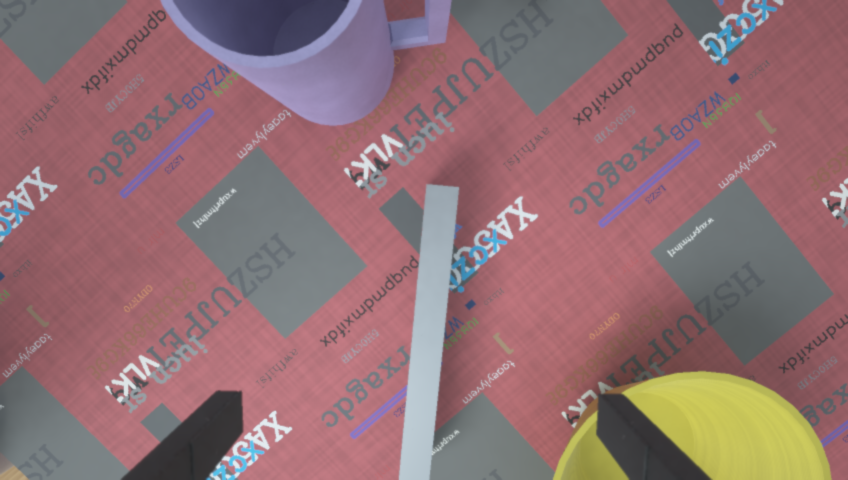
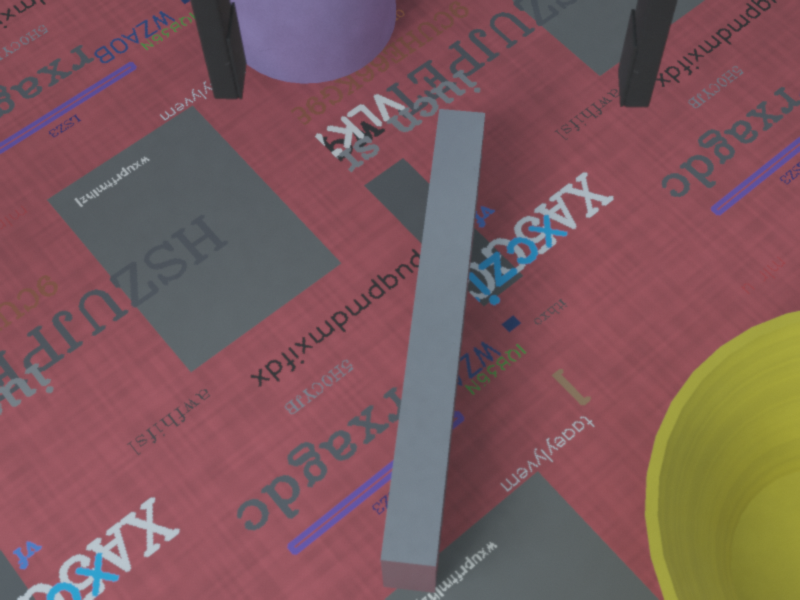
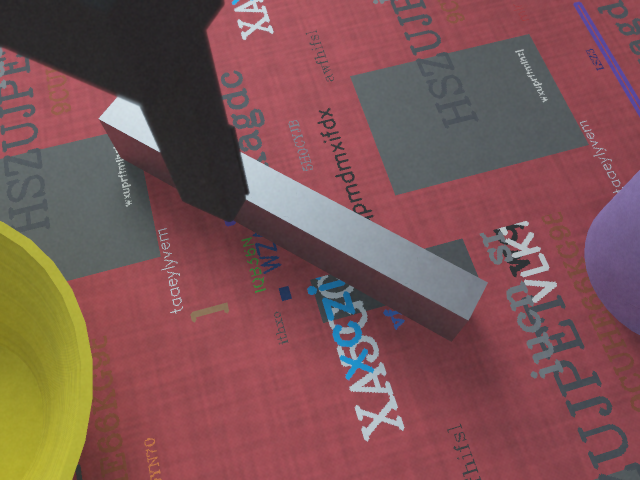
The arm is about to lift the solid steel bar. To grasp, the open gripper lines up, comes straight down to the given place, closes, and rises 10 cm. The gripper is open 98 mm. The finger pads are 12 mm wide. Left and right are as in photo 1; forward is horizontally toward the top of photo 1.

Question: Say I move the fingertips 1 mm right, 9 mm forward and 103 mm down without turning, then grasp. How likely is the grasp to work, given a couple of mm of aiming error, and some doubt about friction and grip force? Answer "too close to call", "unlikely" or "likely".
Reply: too close to call
